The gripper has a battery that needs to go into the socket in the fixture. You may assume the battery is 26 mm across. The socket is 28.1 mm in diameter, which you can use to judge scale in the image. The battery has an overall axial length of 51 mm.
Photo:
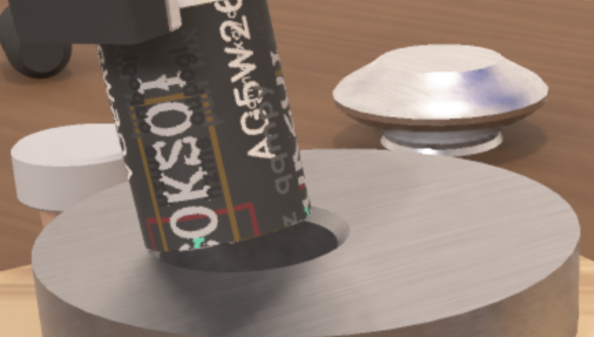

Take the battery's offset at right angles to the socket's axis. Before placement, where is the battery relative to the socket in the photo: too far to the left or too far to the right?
It's too far to the left.
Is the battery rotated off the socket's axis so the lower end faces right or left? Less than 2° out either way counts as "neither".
right
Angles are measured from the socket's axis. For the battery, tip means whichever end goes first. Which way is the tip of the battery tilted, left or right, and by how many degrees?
Right, 8 degrees
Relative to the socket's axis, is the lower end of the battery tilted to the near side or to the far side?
near side
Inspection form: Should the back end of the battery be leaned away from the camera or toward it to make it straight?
The back end should be leaned 10° toward the camera.
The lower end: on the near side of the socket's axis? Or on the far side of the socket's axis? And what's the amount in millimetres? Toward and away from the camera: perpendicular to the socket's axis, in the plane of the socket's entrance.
near side, 5.1 mm
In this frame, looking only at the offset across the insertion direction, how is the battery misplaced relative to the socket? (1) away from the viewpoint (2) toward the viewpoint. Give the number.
2
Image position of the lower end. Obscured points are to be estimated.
(229, 230)
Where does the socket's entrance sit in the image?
(248, 234)
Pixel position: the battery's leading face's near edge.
(228, 245)
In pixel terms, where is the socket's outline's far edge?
(245, 206)
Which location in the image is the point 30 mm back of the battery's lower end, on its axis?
(184, 35)
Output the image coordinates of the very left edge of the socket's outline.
(158, 241)
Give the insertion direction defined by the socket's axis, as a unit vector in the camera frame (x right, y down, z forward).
[0.01, 0.92, 0.39]
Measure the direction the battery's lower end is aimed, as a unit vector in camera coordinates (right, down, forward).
[0.18, 0.95, 0.24]
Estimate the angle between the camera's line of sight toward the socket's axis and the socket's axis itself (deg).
70°
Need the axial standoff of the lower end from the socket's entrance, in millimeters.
2.8 mm
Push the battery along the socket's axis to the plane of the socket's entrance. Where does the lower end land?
(231, 247)
